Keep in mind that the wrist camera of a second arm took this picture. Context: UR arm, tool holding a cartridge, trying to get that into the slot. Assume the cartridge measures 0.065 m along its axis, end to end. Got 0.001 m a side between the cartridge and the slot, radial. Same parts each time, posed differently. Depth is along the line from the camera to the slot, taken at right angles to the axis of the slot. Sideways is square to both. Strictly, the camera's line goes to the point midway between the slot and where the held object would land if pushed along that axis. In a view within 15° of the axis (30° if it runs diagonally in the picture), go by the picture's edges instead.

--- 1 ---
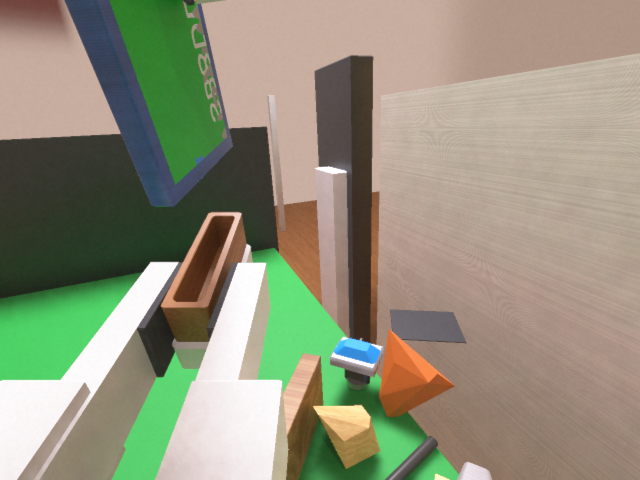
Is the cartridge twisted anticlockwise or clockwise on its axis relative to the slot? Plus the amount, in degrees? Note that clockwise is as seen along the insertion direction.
Clockwise, 8.4°
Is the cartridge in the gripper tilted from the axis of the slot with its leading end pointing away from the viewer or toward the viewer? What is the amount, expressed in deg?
Toward, 1.4°
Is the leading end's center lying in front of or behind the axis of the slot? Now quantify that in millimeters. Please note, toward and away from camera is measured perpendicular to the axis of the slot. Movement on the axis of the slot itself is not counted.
Behind, 8.6 mm

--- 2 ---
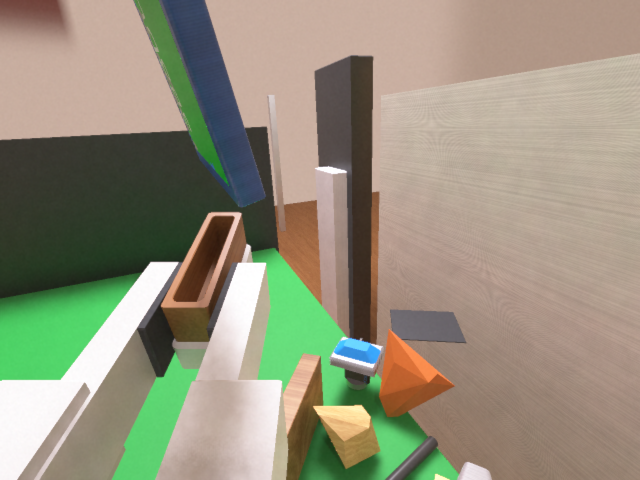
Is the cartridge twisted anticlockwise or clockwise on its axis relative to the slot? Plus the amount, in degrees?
Anticlockwise, 30.2°

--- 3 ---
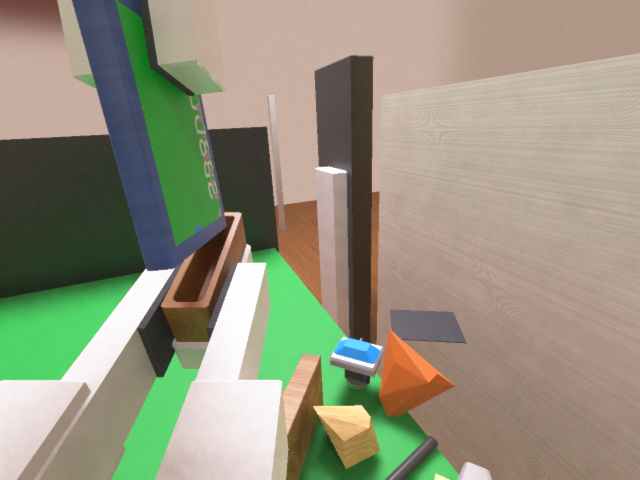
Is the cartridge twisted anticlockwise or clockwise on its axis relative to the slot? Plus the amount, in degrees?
0.0°
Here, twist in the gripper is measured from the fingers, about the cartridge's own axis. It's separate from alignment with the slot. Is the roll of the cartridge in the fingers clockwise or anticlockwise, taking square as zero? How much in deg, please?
0.0°
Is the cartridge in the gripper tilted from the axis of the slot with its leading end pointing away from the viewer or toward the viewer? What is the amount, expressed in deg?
Toward, 21.6°
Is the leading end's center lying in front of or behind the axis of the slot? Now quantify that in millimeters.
In front, 8.3 mm

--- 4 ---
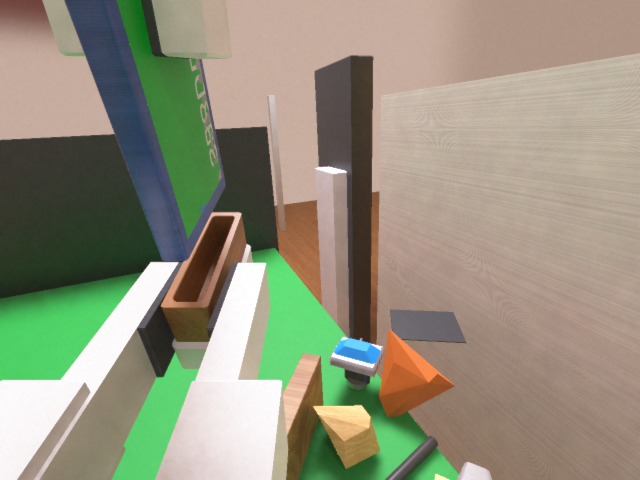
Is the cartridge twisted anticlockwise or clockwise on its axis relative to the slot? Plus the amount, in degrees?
0.0°
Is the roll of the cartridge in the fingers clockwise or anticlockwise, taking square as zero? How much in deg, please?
0.0°
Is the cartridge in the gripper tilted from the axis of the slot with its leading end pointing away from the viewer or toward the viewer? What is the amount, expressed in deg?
0.0°
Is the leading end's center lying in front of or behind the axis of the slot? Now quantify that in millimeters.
0.0 mm

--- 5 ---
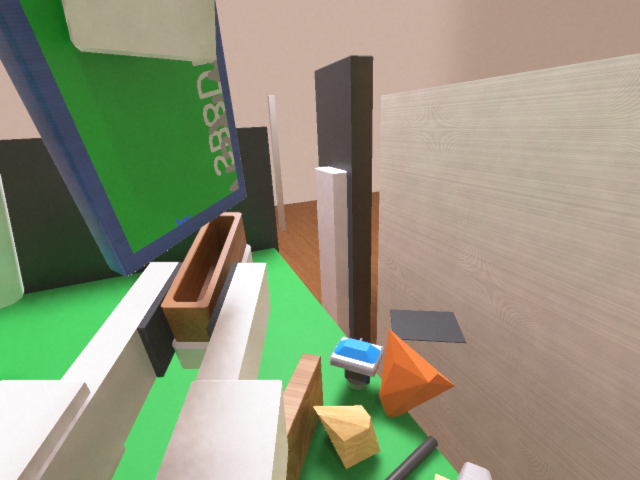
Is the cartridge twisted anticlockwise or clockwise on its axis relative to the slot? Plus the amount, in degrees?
Clockwise, 29.2°
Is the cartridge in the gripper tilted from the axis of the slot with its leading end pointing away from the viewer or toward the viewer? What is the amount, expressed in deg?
Toward, 0.4°
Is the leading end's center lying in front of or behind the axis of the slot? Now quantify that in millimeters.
In front, 10.8 mm
